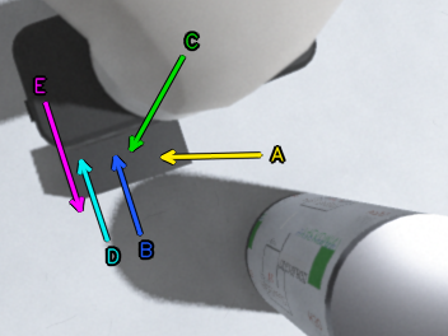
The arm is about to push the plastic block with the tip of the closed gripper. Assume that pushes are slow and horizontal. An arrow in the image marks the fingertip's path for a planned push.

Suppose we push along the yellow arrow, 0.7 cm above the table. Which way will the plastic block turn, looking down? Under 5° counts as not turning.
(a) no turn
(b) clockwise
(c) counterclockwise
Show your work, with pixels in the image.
The push goes from (259, 155) to (163, 157).
In the image, it goes mostly left.
The center of mass is at (124, 159).
The push's line passes through the center of mass.
Pushing left, through the center of mass, slides it with almost no turn.
Answer: a
